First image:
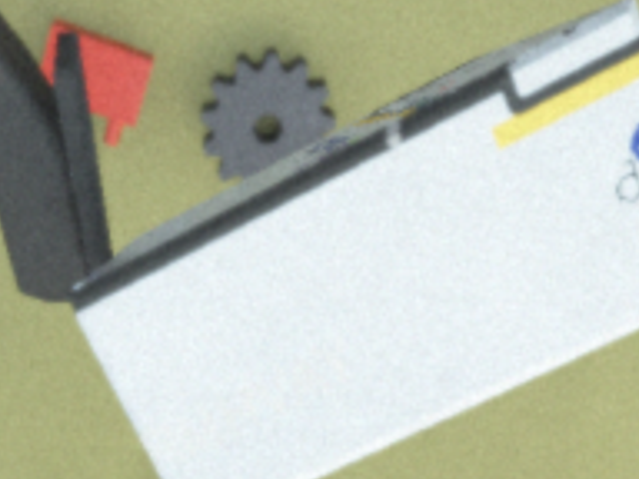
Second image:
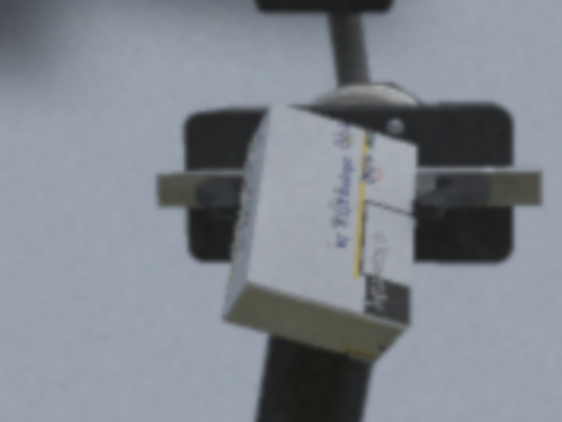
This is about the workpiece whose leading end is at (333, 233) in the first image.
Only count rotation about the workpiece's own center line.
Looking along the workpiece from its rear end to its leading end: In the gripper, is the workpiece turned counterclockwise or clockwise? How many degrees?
Counterclockwise, 27°
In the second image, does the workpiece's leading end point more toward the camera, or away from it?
Toward
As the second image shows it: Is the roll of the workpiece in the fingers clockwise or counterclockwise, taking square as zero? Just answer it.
Clockwise
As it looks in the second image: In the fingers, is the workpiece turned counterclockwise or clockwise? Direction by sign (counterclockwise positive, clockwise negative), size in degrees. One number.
-27
